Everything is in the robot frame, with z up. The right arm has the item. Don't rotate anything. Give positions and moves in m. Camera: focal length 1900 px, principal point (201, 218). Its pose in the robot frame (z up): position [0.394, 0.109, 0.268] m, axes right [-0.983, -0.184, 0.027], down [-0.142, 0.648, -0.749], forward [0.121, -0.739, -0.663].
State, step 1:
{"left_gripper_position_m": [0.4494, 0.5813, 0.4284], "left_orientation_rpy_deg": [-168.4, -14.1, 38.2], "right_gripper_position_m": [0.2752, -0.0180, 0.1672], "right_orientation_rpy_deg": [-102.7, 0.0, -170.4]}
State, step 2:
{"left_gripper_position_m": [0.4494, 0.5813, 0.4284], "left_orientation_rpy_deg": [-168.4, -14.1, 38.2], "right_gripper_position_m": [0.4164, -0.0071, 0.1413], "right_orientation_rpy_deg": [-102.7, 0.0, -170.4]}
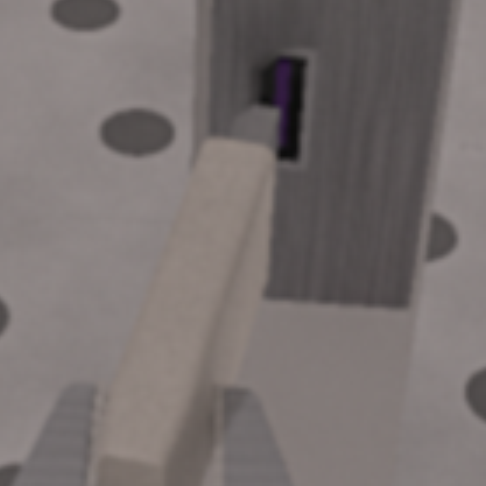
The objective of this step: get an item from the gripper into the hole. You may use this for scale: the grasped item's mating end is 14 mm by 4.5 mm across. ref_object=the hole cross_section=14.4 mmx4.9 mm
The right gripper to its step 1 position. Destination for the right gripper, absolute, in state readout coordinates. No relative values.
[0.2752, -0.0180, 0.1672]

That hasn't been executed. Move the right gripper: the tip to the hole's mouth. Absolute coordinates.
[0.4150, -0.0151, 0.1417]

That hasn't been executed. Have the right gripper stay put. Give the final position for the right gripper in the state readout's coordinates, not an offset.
[0.4164, -0.0071, 0.1413]
